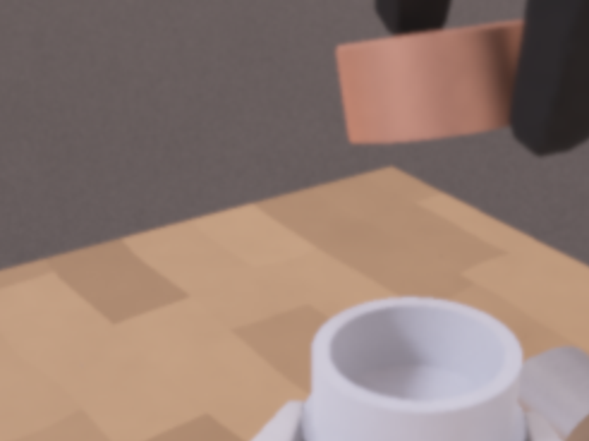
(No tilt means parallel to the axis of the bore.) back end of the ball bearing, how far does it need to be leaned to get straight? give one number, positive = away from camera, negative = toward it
-14°
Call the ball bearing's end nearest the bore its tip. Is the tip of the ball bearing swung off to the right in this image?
Yes.
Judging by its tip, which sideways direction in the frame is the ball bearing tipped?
Right
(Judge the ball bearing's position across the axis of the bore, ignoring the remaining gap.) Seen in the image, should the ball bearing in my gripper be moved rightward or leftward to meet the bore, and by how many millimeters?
Leftward, 2 mm
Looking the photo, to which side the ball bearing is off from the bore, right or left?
Right
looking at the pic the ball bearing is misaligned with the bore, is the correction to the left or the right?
to the left
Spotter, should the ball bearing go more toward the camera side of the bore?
Yes
